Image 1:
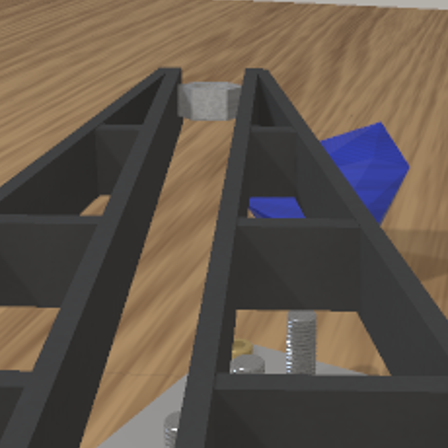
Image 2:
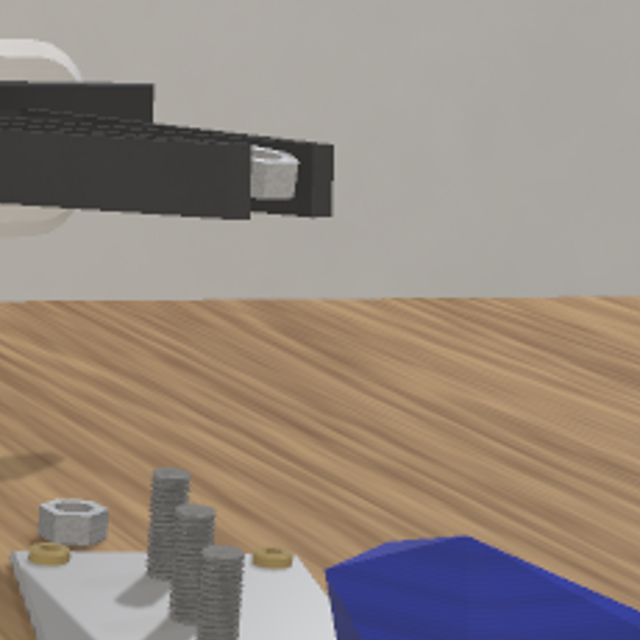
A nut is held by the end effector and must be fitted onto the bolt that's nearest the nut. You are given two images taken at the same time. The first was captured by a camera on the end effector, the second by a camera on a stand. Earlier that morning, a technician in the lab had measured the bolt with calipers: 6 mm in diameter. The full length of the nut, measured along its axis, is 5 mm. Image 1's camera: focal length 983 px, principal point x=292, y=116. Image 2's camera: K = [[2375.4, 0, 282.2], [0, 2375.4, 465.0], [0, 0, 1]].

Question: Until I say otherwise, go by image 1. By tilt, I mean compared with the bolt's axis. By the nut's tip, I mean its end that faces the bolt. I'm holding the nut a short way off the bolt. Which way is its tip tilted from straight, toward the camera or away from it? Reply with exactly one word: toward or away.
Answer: toward

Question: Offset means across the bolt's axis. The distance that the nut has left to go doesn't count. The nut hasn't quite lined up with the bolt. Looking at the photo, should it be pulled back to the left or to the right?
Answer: It should be pulled back to the right.

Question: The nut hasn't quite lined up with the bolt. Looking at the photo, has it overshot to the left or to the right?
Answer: It has overshot to the left.
